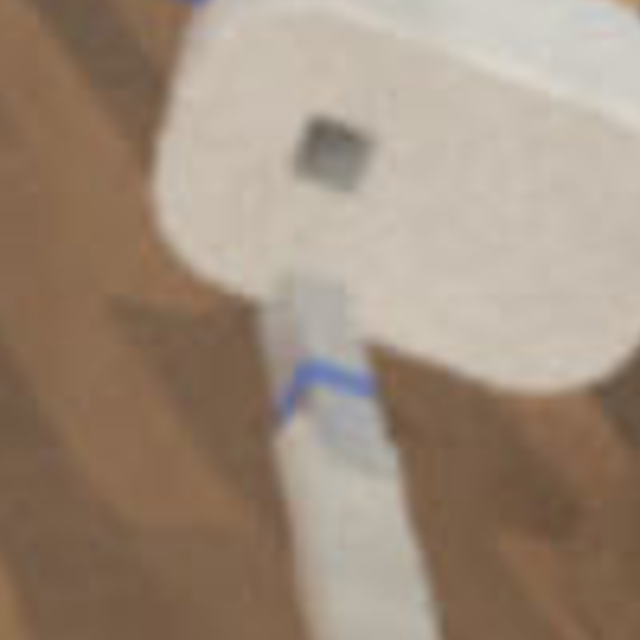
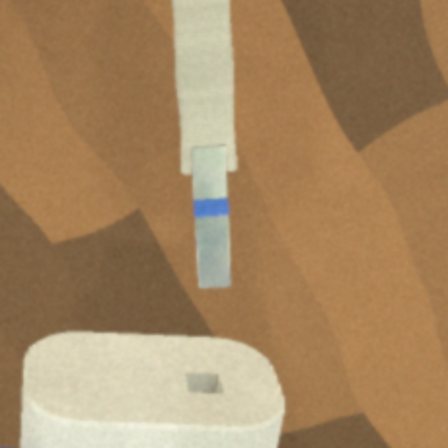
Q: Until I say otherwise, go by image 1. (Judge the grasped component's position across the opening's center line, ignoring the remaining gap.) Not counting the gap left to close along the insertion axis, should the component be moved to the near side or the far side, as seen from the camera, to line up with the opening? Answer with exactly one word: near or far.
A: near
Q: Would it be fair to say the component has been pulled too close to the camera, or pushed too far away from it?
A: pushed
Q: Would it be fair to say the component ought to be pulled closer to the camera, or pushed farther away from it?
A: pulled
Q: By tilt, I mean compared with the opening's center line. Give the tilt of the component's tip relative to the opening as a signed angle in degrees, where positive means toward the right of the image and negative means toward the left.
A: -9°
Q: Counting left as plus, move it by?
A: -0.8 mm
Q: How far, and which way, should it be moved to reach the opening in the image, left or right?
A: 0.8 mm right
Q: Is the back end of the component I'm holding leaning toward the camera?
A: No.
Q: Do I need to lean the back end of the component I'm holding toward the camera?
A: Yes.
